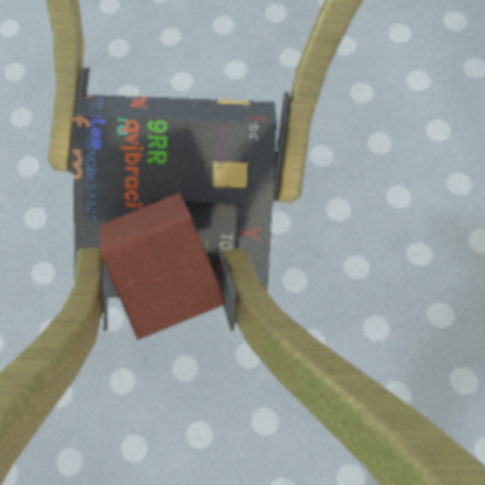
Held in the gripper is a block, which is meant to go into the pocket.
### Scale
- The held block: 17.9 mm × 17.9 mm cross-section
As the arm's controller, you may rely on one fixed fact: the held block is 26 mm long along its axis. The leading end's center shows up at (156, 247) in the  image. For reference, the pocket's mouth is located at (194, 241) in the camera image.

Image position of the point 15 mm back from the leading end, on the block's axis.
(160, 264)
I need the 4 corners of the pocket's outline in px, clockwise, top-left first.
(151, 198), (240, 203), (236, 284), (150, 278)
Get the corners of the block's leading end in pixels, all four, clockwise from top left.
(103, 225), (178, 195), (208, 268), (134, 298)
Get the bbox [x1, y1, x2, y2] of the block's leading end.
[103, 195, 208, 298]
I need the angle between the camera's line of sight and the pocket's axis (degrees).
25°
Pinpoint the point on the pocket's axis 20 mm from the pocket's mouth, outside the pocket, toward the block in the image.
(189, 285)
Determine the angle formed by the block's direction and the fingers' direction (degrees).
8°
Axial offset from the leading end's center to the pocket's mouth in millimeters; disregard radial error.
3.1 mm
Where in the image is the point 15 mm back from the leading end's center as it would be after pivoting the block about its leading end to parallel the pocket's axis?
(149, 279)
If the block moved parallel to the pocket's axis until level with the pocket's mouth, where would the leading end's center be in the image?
(157, 240)
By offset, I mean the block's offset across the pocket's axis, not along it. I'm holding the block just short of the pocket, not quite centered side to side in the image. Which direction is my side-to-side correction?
Rightward.
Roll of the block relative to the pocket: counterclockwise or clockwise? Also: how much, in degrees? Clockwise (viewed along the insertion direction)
counterclockwise, 24°
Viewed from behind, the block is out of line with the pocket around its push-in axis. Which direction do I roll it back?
Clockwise
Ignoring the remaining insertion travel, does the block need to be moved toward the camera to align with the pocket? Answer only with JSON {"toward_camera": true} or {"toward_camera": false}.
{"toward_camera": true}
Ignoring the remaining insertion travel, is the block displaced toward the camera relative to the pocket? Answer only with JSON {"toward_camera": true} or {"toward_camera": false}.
{"toward_camera": false}
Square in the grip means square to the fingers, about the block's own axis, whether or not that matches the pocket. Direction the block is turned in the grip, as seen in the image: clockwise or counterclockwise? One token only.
counterclockwise
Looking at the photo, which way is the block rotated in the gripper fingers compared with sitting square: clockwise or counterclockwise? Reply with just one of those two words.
counterclockwise
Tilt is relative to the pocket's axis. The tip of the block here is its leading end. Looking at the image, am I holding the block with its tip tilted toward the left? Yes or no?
Yes
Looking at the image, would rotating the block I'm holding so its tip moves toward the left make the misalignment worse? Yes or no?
Yes
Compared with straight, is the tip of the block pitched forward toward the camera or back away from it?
The tip is pitched back away from the camera.
